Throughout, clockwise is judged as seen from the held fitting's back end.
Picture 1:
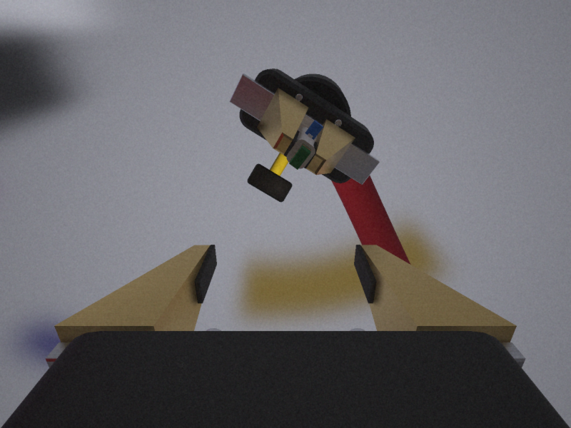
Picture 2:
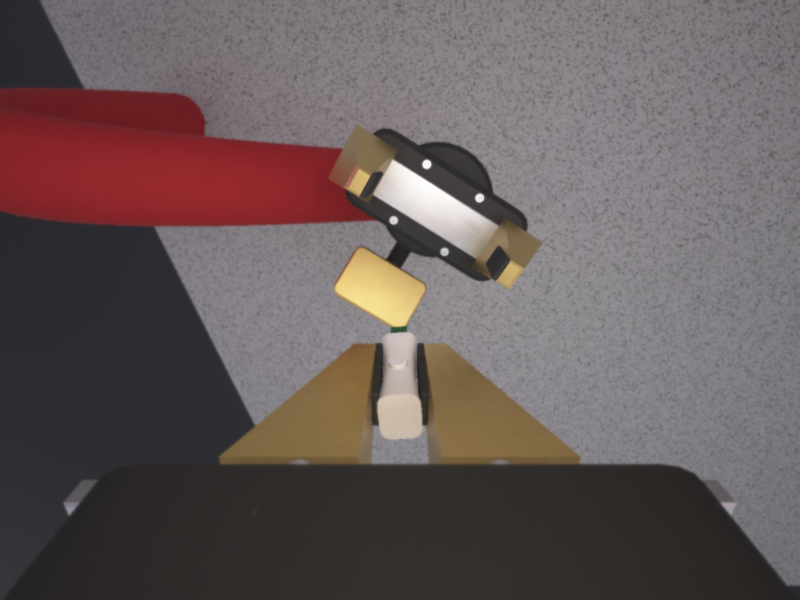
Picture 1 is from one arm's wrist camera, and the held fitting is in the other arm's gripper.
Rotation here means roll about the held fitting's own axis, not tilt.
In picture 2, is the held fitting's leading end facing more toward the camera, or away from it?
Away
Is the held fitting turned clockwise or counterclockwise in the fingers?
Counterclockwise
